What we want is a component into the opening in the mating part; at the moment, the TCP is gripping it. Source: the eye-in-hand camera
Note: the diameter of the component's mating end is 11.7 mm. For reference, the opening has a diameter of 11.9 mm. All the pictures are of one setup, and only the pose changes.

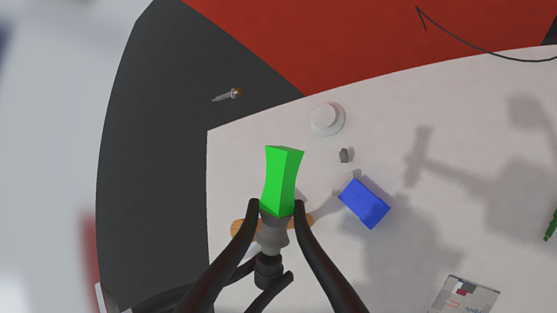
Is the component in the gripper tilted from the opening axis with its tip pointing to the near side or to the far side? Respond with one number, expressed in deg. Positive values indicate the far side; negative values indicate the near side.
-9

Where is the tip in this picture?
[270, 250]

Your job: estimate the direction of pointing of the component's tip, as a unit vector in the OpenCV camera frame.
[-0.13, 0.98, 0.16]

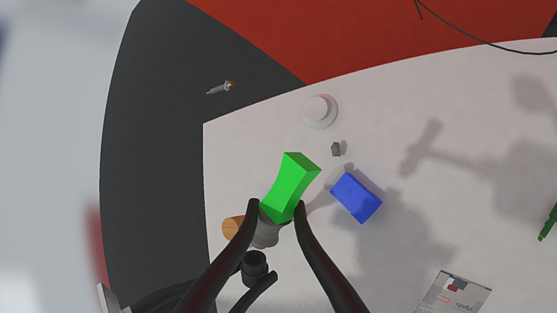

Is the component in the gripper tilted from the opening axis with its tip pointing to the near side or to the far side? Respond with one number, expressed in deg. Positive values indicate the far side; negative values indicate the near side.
4

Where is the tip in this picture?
[258, 242]

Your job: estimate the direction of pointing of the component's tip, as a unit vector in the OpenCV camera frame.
[-0.40, 0.83, 0.38]

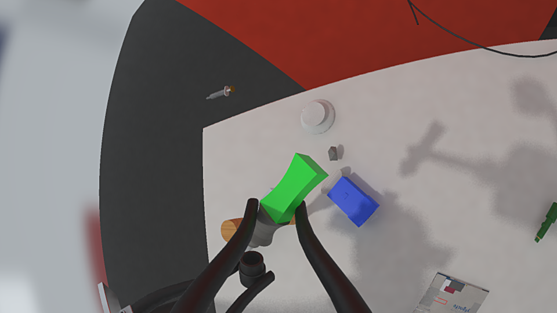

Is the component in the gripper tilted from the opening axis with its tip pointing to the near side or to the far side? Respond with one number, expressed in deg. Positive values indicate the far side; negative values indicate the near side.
5

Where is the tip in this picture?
[251, 240]

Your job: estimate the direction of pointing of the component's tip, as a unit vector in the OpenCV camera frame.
[-0.55, 0.78, 0.31]

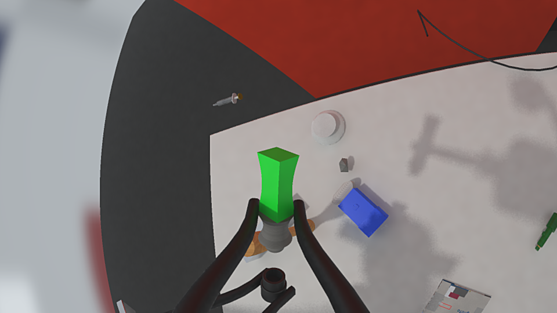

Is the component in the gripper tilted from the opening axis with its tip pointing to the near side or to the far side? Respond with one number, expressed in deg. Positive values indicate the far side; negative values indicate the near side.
0

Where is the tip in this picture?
[274, 246]

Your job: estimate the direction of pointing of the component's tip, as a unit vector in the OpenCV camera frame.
[-0.03, 0.93, 0.36]

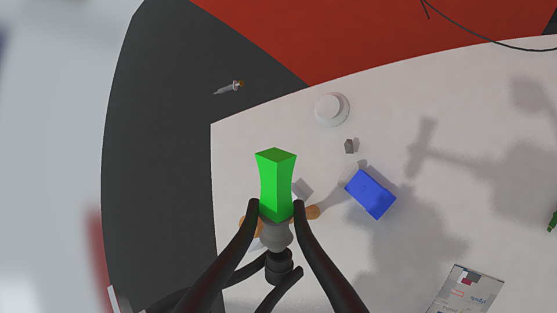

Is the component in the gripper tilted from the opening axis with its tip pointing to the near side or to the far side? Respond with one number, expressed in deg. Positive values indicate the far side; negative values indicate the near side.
1

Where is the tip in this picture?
[276, 246]

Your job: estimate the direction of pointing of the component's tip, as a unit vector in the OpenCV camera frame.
[0.00, 0.93, 0.38]

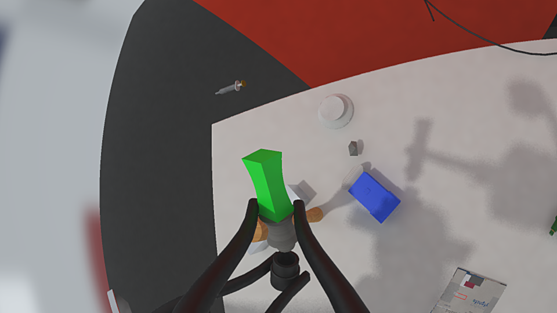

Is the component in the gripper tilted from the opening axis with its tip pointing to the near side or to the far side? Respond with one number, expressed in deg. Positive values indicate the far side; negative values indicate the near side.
1

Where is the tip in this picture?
[286, 245]

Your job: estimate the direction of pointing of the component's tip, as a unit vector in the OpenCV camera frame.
[0.22, 0.91, 0.36]

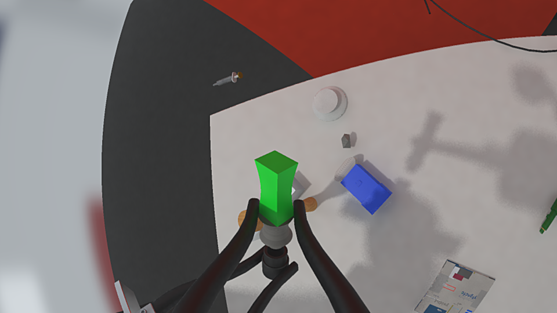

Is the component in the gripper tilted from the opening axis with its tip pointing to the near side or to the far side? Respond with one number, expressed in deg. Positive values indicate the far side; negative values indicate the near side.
6

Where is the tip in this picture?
[276, 242]

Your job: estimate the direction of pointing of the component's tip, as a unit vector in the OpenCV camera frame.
[-0.01, 0.86, 0.52]

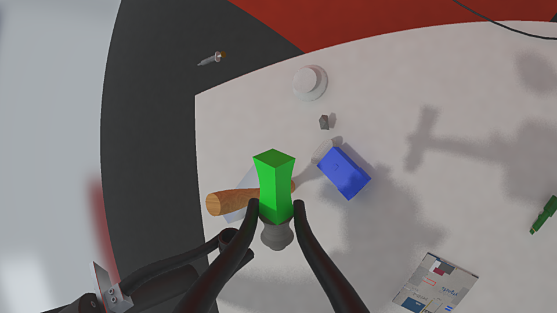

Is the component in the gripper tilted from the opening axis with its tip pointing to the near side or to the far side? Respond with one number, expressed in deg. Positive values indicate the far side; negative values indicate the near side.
-5

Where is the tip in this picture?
[277, 244]

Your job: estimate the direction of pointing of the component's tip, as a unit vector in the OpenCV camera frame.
[0.03, 0.89, 0.45]
